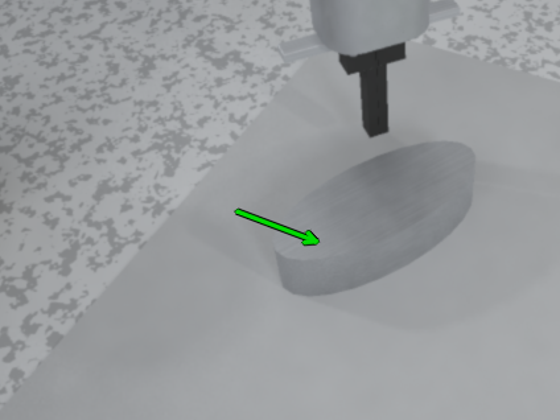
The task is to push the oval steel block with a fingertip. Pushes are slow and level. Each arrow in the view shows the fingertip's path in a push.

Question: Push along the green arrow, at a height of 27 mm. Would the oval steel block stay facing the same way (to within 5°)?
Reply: No.
